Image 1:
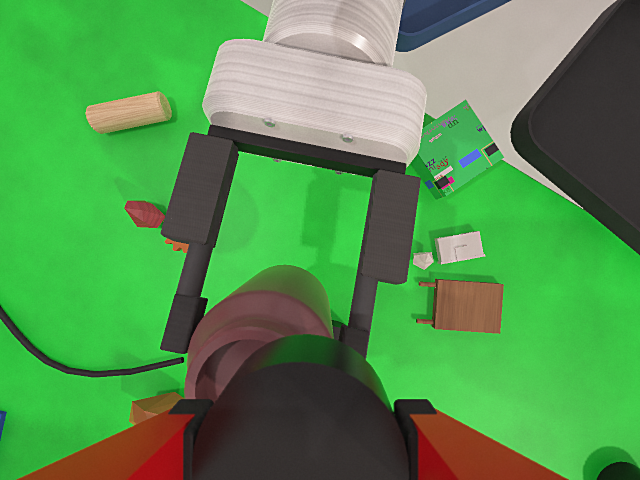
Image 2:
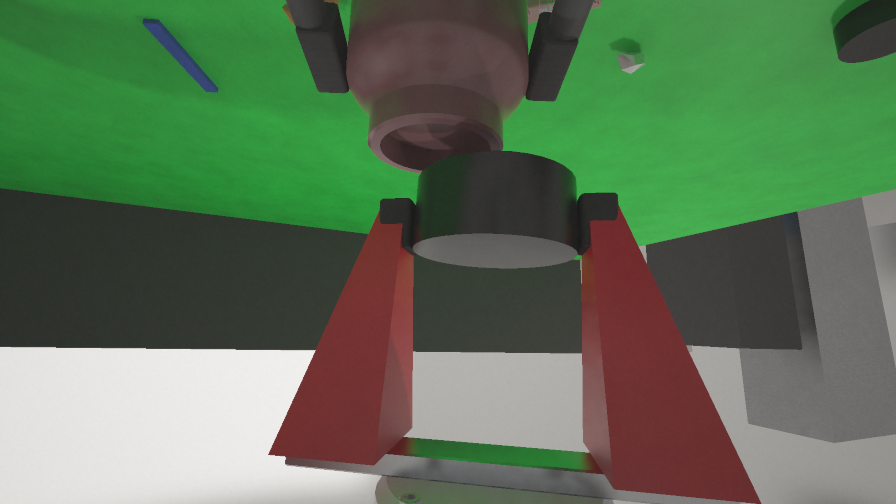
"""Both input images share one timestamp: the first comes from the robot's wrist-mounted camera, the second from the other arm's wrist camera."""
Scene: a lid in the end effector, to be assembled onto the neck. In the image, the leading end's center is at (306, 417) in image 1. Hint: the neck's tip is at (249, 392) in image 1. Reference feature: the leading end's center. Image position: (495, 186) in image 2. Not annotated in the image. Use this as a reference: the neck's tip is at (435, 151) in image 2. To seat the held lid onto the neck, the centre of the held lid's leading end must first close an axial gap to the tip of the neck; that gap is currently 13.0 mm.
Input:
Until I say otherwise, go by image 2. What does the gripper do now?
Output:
Tilt the lid's back end 3° farther from the camera, pivoting on its leading end. Move the lid 20 mm left and 2 mm farther from the camera. Then push it straight on.
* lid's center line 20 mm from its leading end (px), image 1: (300, 463)
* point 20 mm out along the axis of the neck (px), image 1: (233, 430)
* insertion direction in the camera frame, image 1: [0.00, -0.04, 1.00]
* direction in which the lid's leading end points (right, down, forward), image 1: [0.03, 0.01, 1.00]
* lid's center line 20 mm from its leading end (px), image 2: (492, 247)
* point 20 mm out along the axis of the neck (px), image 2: (433, 208)
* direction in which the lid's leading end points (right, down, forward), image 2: [0.06, -0.98, 0.21]
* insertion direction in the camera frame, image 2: [0.03, -0.99, 0.16]
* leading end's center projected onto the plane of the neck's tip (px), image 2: (495, 149)
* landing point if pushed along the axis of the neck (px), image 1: (307, 394)
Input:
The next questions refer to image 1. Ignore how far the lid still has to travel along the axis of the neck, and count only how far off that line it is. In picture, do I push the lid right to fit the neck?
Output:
No
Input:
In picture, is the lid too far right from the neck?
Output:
Yes
